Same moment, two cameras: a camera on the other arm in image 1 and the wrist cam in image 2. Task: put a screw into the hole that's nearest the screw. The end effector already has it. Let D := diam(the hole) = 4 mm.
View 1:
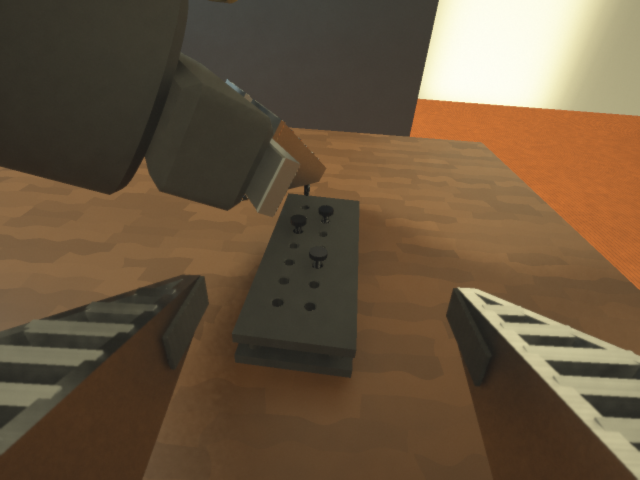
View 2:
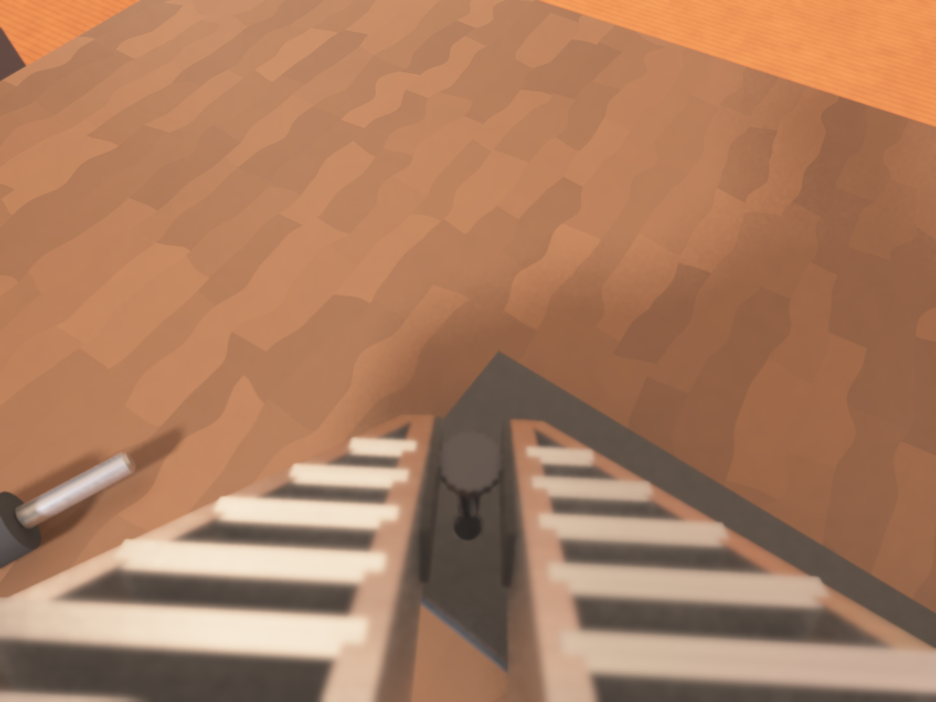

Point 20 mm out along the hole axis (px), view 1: [306, 170]
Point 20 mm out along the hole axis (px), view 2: [470, 477]
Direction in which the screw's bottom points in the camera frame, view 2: [0.00, 0.54, 0.84]
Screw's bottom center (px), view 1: [306, 194]
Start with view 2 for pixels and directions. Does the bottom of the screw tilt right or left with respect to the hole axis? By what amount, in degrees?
0.0°
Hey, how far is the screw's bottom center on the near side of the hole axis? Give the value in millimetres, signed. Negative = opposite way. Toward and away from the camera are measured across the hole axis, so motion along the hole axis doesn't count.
-0.5
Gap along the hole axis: 7.0 mm
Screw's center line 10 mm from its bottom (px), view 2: [469, 482]
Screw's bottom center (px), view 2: [468, 507]
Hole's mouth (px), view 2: [467, 525]
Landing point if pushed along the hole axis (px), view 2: [467, 522]
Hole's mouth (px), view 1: [305, 207]
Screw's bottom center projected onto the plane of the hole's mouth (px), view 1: [306, 206]
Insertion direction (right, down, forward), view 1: [-0.07, 0.82, 0.57]
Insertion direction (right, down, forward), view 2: [0.00, 0.54, 0.84]
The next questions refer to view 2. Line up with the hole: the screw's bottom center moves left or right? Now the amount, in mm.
0.0 mm
